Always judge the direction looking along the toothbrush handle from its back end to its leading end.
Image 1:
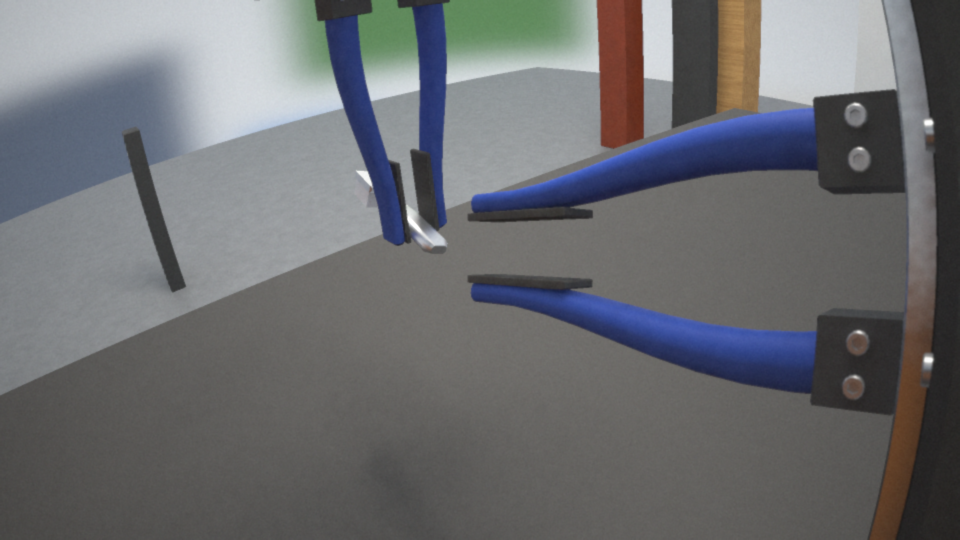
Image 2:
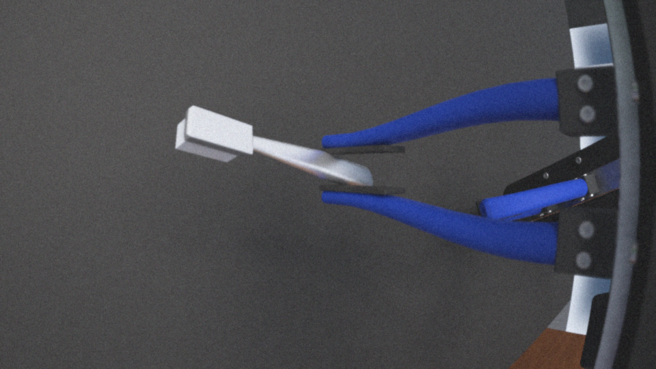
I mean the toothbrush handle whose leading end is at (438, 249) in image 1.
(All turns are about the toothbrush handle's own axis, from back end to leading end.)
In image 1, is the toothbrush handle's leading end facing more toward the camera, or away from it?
toward

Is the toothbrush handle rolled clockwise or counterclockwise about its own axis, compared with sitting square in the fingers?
counterclockwise
